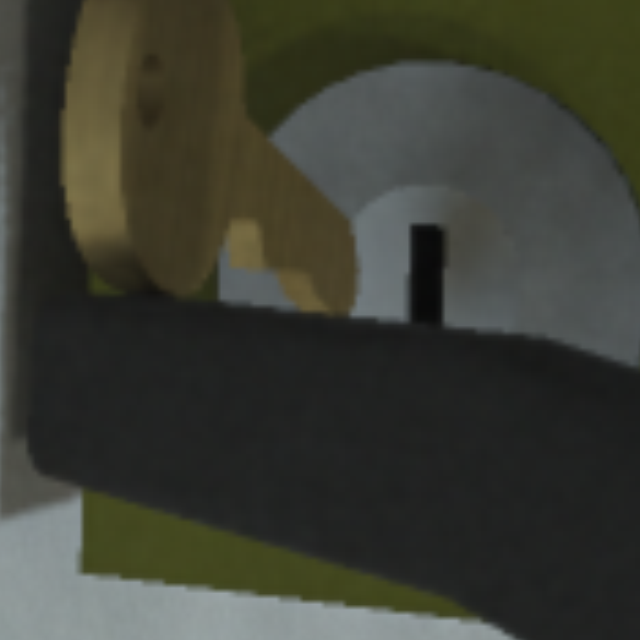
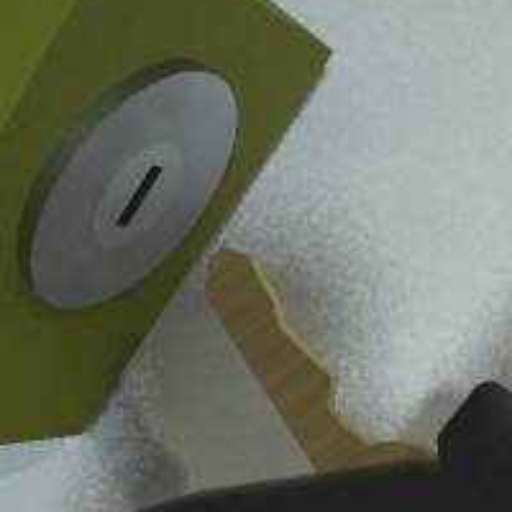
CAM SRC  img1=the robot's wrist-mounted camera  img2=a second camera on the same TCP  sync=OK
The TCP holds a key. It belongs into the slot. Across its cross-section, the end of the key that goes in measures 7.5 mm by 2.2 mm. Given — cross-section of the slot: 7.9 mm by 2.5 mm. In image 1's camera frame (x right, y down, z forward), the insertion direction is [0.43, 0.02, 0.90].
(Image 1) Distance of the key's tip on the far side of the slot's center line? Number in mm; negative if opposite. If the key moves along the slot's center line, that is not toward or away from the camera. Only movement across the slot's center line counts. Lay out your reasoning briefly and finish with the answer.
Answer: Image 1: tip at (342, 288), slot at (426, 281)
Image 2: tip at (218, 253), slot at (139, 196)
Let g be the gap along the axis, d the offset away from image 1's camera, and s the offset downward in image 1
s ≈ -0.4 mm
In image 1 it looks 5.6 mm out along the axis: 0.27 g + 0.96 d = 5.6
In image 2 it looks 10.3 mm out along the axis: 0.89 g + 0.41 d - 0.2 s = 10.3
Solving: g = 10.1 mm, d = 3.0 mm
Answer: +3.0

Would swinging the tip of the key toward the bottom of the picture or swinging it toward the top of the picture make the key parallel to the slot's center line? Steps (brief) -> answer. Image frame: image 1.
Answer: Tip at (342, 288)
30 mm back along its center line: (195, 155)
If it were straight, that would be at (183, 312)
The difference has a component of 153.9 px toward the top of the picture
At about 17.76 px/mm, that's 153.9 / 17.76 = 8.7 mm
Its rear end leans asin(8.7 / 30) = 17° that way, so its tip points toward the bottom of the picture
Answer: up

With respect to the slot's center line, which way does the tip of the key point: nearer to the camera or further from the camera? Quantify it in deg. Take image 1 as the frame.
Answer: further, 3°
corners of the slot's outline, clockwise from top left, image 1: (410, 224), (446, 226), (442, 338), (406, 336)
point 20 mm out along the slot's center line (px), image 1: (341, 295)
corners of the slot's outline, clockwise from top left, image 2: (152, 164), (163, 167), (126, 226), (114, 224)
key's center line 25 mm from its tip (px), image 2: (339, 443)
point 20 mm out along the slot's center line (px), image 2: (271, 310)
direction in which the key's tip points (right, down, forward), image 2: [-0.54, -0.84, 0.04]
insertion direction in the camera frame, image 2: [-0.74, -0.65, 0.15]
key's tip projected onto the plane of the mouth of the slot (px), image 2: (153, 197)
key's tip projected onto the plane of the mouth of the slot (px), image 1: (384, 281)
